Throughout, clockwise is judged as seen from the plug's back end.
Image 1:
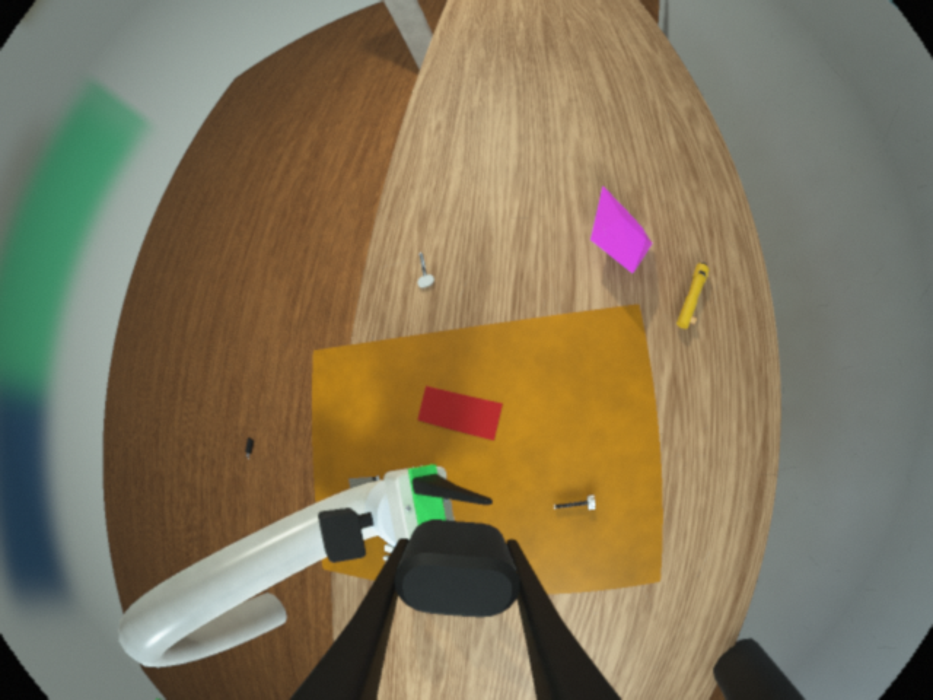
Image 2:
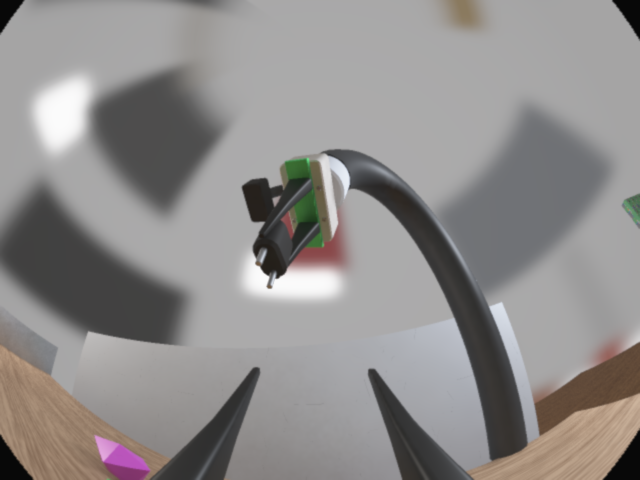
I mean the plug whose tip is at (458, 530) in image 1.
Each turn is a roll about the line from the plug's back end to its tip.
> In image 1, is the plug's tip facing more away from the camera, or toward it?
Away
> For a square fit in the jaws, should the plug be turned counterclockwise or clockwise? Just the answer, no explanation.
Counterclockwise
